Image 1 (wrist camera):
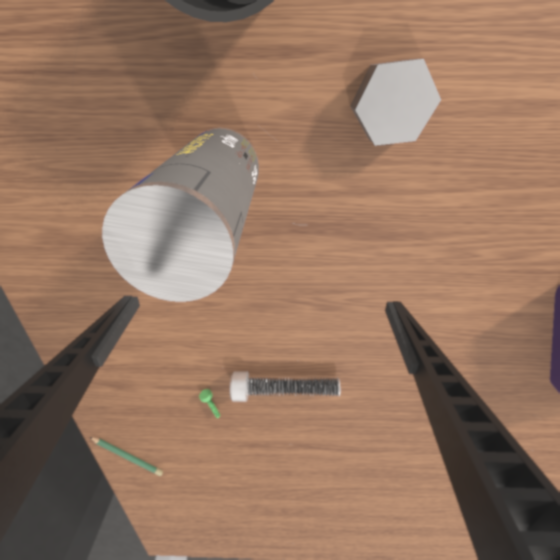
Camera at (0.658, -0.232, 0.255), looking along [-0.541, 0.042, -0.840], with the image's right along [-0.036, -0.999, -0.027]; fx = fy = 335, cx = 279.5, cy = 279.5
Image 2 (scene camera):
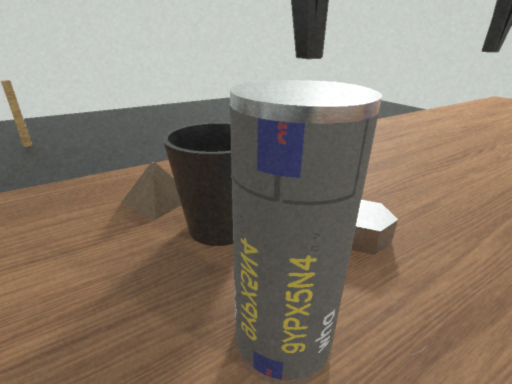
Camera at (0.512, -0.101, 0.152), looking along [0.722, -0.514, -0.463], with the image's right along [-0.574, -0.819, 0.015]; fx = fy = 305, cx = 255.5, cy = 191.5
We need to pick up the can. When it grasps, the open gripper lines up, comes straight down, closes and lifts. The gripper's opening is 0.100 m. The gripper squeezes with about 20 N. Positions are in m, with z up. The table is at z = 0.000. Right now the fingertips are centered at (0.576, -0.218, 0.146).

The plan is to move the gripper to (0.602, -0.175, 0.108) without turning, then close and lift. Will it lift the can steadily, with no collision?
Yes

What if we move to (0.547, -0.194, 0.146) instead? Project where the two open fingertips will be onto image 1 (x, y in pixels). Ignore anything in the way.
(103, 353) and (321, 358)

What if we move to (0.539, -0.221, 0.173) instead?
(144, 415) and (394, 422)
